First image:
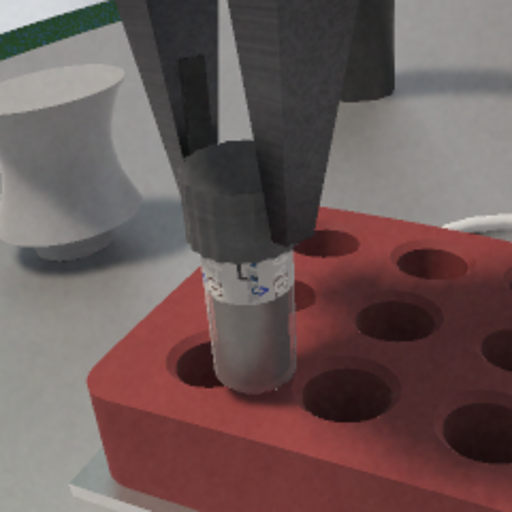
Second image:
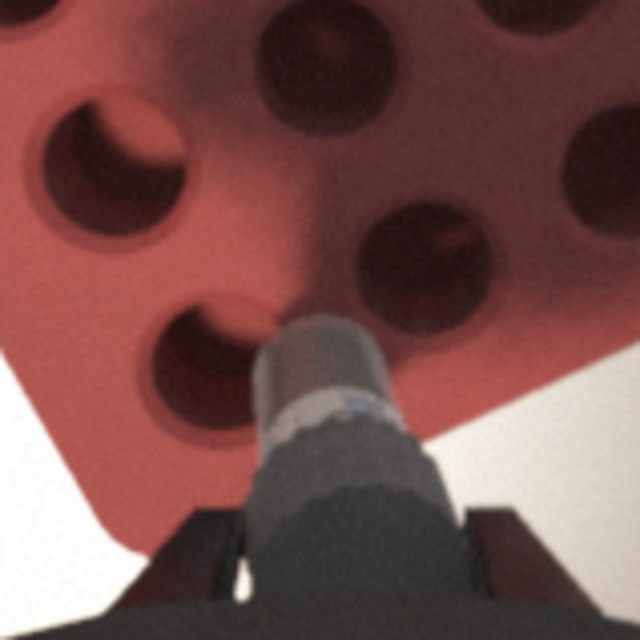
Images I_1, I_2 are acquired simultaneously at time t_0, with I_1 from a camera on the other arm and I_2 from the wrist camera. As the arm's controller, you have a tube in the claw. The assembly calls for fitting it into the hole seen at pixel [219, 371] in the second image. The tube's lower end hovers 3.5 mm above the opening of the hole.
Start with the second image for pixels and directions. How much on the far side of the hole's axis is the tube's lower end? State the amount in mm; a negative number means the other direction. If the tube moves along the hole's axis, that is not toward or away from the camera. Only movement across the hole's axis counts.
-2.8
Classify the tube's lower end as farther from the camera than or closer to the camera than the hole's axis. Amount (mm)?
Closer, 2.8 mm
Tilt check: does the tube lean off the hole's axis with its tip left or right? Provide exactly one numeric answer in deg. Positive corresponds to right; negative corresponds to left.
-5.5
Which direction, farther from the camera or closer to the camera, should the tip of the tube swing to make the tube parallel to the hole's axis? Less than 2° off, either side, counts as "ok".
Farther
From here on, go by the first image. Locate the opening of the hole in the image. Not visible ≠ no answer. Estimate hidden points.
(216, 356)
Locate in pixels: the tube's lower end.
(256, 368)
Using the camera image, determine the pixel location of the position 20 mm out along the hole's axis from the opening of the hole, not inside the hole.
(207, 280)
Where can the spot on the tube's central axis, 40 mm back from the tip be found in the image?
(243, 206)
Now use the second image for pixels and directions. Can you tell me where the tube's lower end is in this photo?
(318, 372)
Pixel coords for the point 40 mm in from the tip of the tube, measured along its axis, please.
(352, 537)
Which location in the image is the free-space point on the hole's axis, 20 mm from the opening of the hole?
(205, 433)
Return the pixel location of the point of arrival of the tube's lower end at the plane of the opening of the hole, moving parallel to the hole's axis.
(319, 362)
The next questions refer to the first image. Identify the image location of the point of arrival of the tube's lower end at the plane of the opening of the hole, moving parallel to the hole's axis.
(257, 381)
